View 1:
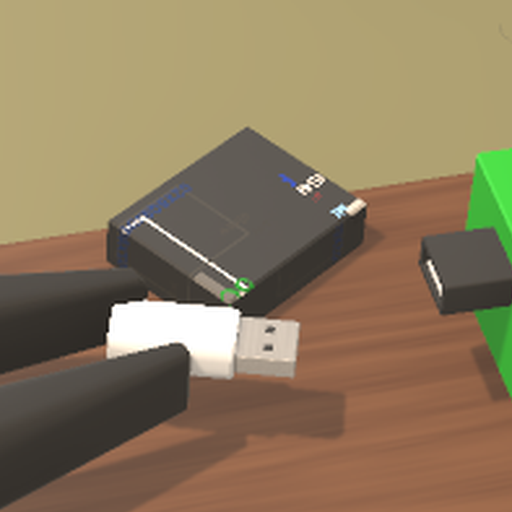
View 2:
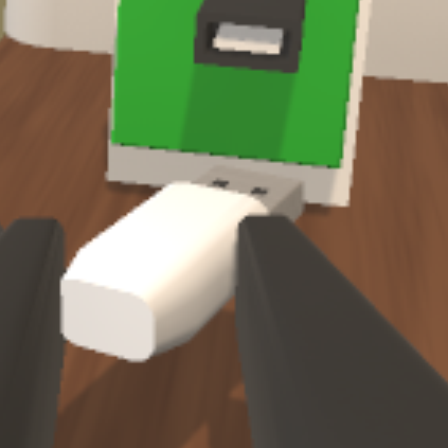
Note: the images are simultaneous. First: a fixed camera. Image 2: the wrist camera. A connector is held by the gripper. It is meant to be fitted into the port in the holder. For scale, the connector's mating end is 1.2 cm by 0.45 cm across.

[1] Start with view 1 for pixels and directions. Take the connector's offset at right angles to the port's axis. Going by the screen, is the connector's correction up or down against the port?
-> The correction is up on the screen.
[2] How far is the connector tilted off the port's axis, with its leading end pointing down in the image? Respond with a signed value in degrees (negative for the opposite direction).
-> 14
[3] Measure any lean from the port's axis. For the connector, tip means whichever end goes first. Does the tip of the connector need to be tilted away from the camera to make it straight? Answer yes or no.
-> yes
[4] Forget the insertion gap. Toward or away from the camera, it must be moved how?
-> Toward the camera
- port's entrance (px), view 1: (431, 276)
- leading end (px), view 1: (297, 349)
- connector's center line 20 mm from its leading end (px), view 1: (196, 340)
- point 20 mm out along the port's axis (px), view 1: (335, 289)
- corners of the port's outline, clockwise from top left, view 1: (423, 245), (442, 288), (439, 306), (421, 263)
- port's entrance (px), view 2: (247, 42)
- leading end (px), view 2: (259, 188)
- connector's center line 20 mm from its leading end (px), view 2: (184, 251)
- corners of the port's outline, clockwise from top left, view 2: (206, 21), (291, 30), (288, 62), (203, 54)
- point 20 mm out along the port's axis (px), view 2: (234, 84)
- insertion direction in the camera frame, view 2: [0.11, -0.27, 0.96]
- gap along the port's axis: 28.3 mm
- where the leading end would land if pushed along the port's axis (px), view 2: (272, 114)
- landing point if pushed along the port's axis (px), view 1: (433, 329)
